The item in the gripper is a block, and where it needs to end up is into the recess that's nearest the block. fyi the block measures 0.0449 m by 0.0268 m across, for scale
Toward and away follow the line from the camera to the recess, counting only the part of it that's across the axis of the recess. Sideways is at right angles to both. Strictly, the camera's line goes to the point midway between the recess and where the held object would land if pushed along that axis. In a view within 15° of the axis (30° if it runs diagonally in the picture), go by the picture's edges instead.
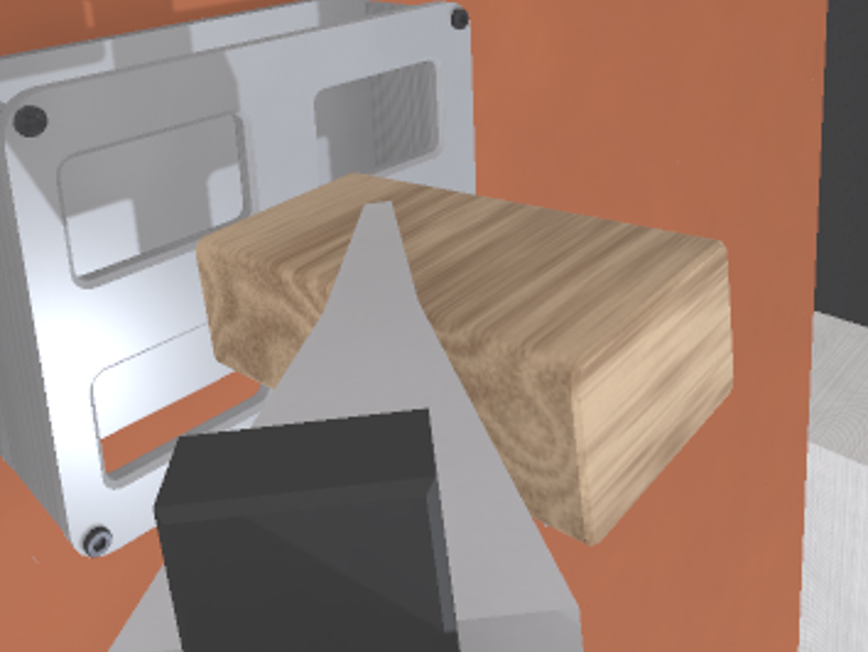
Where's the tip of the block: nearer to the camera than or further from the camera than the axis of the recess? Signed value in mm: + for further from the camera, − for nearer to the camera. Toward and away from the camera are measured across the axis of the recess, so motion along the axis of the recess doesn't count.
14

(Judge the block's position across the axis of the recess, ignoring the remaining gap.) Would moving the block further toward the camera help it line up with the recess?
Yes
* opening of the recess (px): (167, 194)
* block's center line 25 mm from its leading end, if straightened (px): (370, 298)

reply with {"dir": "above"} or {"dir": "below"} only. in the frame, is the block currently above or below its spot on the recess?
{"dir": "below"}

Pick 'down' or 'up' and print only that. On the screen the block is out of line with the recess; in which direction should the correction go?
up

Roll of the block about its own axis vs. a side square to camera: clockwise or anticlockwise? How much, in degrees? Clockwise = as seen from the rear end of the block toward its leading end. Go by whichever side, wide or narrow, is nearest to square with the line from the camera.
anticlockwise, 35°
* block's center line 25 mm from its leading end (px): (374, 287)
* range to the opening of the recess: 20.5 cm

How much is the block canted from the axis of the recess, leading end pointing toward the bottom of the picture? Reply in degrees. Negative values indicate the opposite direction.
5

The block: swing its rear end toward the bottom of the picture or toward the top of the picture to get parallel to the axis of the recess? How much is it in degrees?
down, 5°
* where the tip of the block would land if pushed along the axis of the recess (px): (207, 221)
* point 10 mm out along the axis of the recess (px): (190, 205)
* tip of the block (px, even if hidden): (290, 261)
